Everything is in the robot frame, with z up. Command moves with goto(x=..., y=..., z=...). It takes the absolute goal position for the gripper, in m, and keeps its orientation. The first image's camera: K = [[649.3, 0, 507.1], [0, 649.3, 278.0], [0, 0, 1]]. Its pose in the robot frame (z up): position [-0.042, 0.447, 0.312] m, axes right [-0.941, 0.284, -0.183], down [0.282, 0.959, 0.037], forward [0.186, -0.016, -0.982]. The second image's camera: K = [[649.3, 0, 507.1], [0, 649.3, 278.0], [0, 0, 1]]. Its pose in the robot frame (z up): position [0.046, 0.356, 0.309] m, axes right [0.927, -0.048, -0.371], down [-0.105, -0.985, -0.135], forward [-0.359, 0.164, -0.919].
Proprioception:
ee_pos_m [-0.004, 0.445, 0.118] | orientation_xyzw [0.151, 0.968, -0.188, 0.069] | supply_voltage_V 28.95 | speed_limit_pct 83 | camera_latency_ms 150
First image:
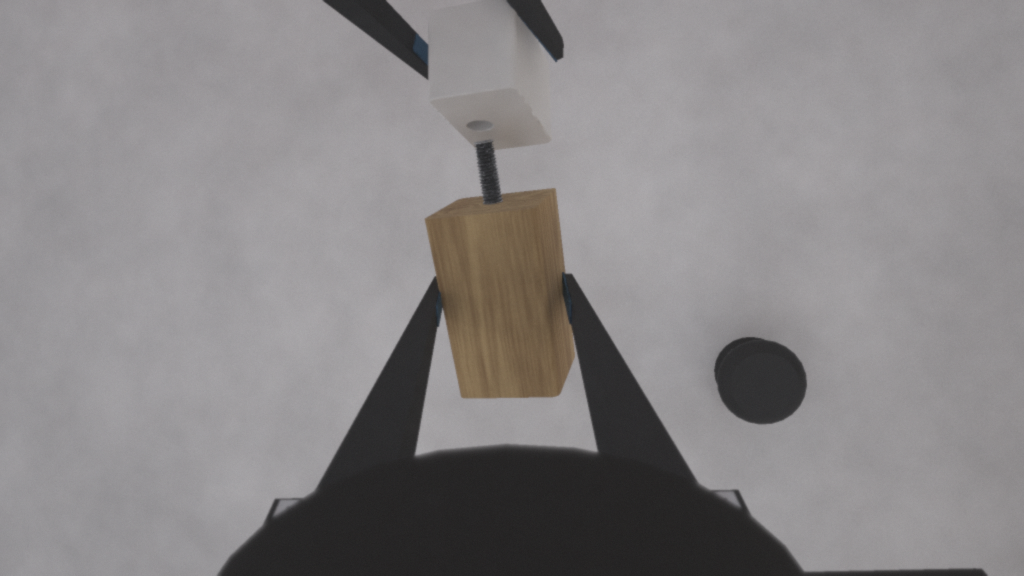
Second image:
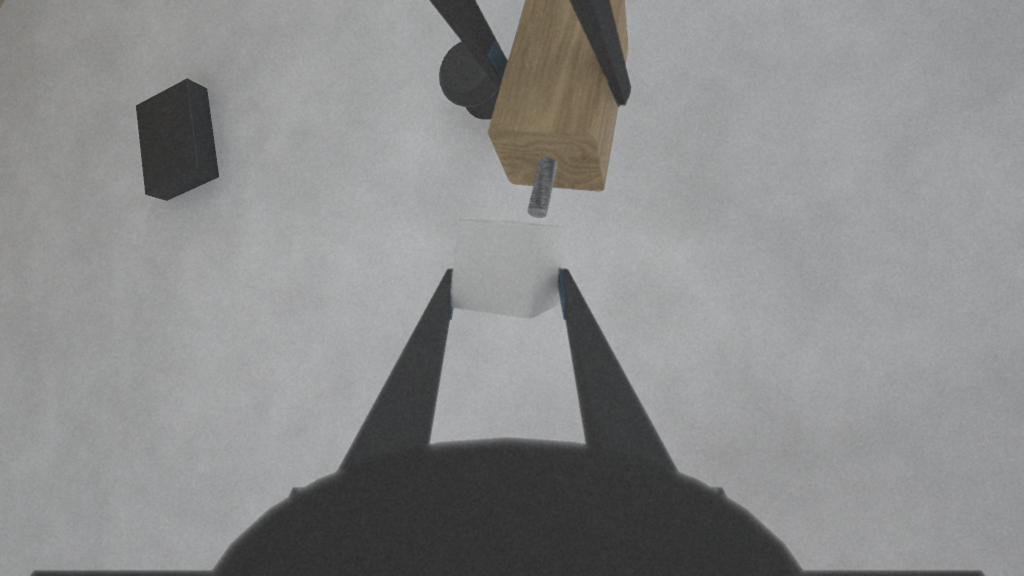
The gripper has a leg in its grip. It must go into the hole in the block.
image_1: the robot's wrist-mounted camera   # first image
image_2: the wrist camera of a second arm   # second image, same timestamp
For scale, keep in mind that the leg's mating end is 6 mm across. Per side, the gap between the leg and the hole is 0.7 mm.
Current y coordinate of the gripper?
0.445
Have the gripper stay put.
goto(x=-0.004, y=0.445, z=0.118)
